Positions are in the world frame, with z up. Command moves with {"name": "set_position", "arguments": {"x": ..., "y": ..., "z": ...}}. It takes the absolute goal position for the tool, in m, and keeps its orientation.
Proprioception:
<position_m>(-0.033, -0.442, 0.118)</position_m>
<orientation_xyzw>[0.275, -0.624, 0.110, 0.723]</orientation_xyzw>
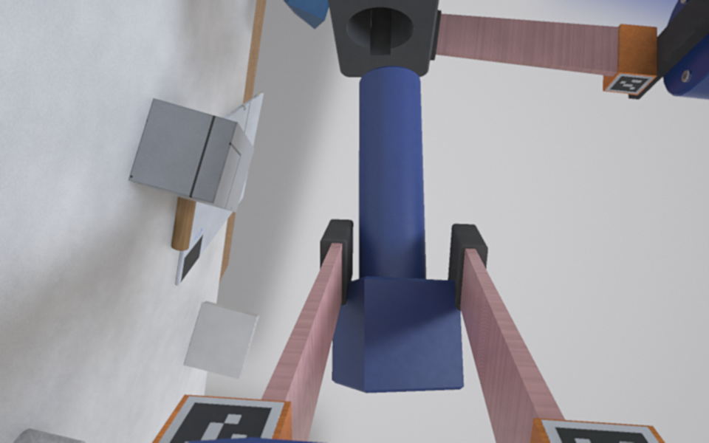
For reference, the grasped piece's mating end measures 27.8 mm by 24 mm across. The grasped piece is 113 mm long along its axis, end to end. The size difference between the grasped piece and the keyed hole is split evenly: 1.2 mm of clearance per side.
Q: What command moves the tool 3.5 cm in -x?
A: {"name": "set_position", "arguments": {"x": -0.068, "y": -0.442, "z": 0.118}}
